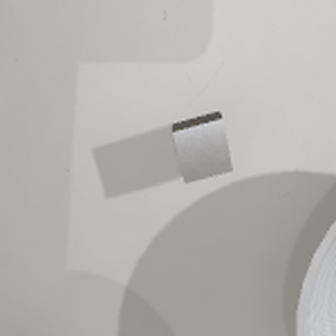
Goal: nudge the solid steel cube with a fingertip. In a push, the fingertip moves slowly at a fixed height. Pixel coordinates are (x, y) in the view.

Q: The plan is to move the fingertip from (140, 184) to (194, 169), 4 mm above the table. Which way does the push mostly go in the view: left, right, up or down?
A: right

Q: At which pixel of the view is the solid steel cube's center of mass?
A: (202, 147)

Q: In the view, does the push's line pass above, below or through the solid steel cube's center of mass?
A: Below it

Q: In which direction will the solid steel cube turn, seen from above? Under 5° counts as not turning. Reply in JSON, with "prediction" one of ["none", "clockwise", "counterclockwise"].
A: {"prediction": "counterclockwise"}
